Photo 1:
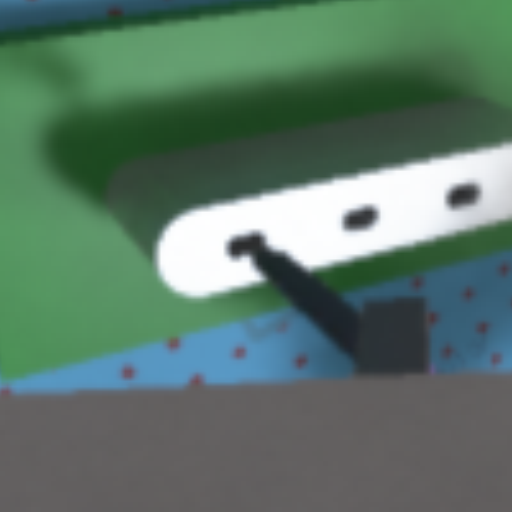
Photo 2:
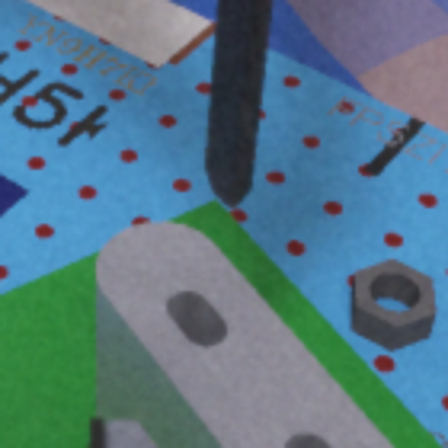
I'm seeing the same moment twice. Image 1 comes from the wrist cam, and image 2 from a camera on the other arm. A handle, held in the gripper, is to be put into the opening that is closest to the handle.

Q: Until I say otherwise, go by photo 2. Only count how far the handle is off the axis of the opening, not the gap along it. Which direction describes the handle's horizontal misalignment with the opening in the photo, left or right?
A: Right
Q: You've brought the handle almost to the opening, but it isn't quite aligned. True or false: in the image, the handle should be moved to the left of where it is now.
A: True
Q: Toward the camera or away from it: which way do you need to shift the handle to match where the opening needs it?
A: Toward
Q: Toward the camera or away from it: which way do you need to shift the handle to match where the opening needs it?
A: Toward
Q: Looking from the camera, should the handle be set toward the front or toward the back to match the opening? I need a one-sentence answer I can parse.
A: It should be set toward the front.
